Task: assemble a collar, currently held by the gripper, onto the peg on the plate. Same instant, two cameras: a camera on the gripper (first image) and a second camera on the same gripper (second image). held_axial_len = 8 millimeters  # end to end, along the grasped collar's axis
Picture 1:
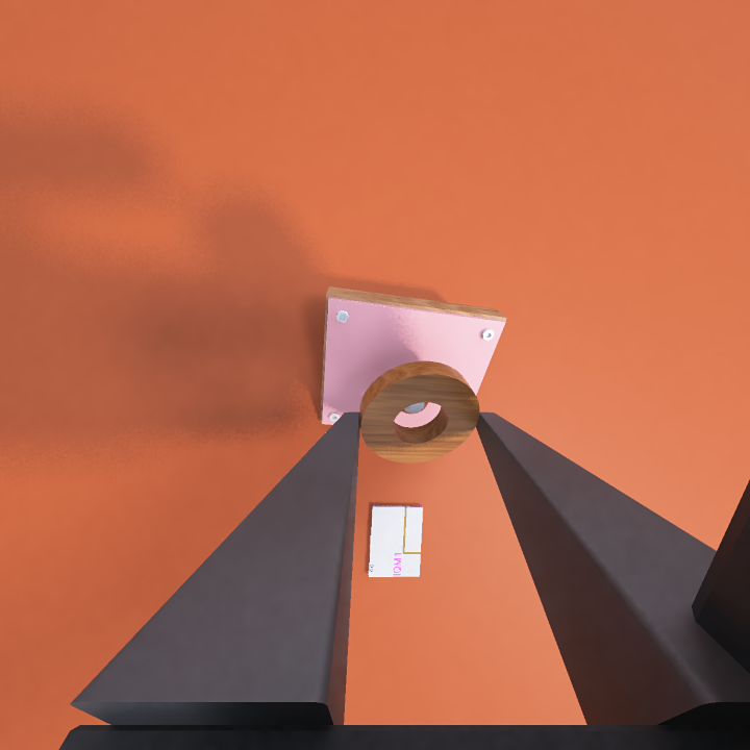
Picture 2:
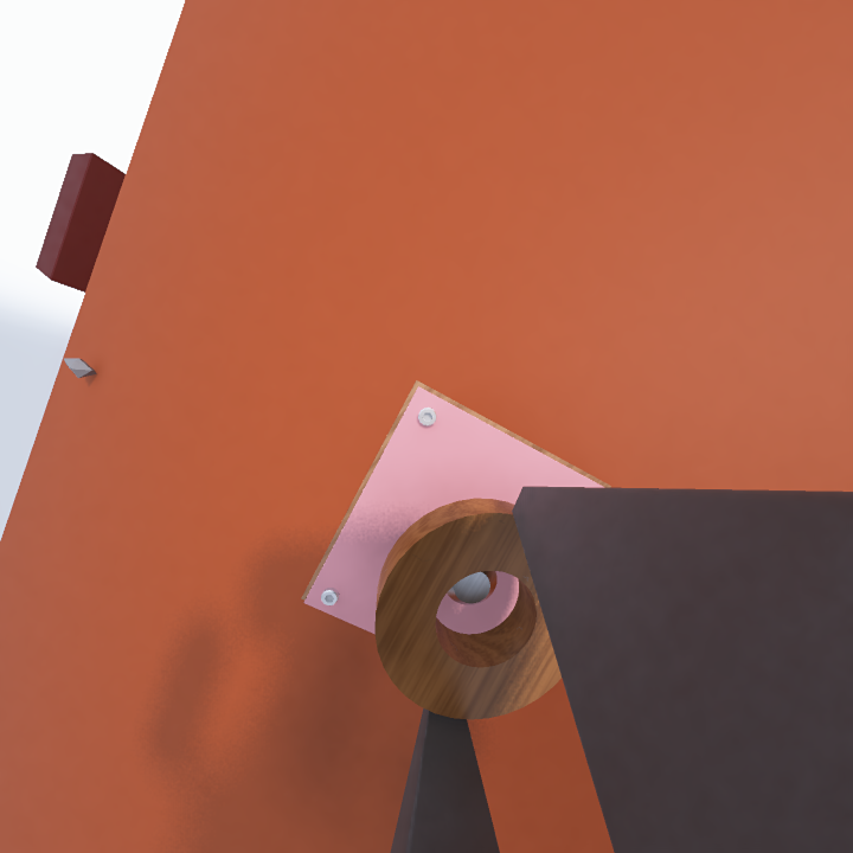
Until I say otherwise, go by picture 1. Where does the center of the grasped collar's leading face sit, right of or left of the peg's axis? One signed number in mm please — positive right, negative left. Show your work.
Leading end at (415, 408), peg at (413, 404)
Gap along the axis ≈ 2.0 mm
Pushed straight on, it lands at (414, 405)
Its miss has a component of 0.8 px right
Scale that way ≈ 2.73 px/mm
Offset = 0.8 / 2.73 = 0.3 mm
So: 0.3
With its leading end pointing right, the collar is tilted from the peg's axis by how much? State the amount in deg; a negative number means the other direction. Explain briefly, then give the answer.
Leading end at (415, 408)
10 mm back along its center line: (422, 428)
If it were straight, that would be at (420, 427)
The difference has a component of 1.6 px right
At about 3.04 px/mm, that's 1.6 / 3.04 = 0.5 mm
Its tail end leans asin(0.5 / 10) = 3° that way, so its leading end points left
So: -3
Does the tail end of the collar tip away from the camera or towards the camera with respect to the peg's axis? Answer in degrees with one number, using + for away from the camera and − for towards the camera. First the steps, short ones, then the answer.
If it were straight, the collar would be seen about 39° from end-on
It's seen about 44° from end-on
Its tail end leans 44 - 39 = 5° away from the camera, so its leading end points towards the camera
So: 5
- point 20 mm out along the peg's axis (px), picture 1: (423, 444)
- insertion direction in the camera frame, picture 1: [-0.03, -0.51, 0.86]
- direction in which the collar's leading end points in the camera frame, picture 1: [-0.10, -0.56, 0.82]
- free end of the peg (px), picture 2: (472, 586)
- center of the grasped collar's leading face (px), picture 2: (475, 591)
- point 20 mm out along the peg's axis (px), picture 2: (496, 675)
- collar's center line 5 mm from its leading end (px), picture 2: (482, 608)
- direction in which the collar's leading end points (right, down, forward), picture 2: [-0.11, -0.11, 0.99]
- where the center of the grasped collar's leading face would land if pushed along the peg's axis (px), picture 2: (473, 585)
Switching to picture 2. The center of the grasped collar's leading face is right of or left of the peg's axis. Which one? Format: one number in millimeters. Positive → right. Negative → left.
0.4
